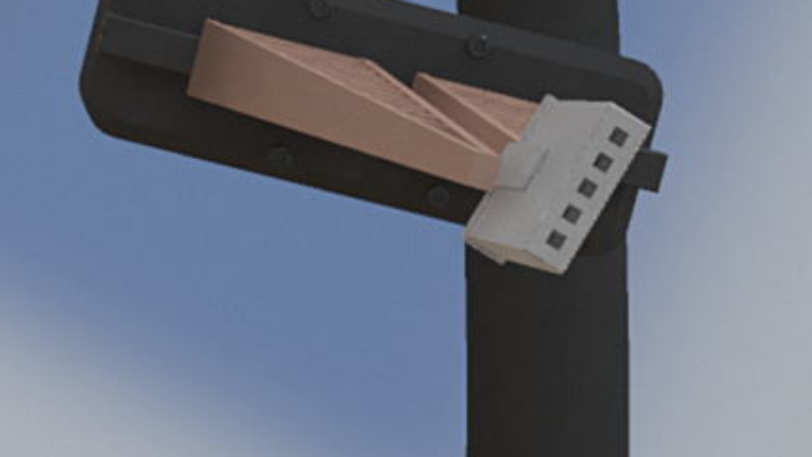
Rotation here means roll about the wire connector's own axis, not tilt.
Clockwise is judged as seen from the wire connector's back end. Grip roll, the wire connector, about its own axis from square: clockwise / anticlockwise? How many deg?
anticlockwise, 18°
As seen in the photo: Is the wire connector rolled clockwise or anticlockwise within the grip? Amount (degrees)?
clockwise, 18°
